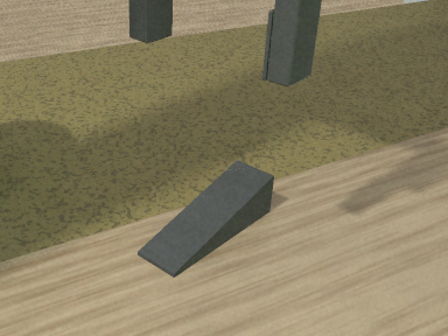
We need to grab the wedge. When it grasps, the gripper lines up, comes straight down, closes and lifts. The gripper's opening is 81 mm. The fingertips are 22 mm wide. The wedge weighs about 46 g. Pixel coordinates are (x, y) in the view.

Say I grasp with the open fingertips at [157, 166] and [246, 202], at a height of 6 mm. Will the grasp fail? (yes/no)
yes
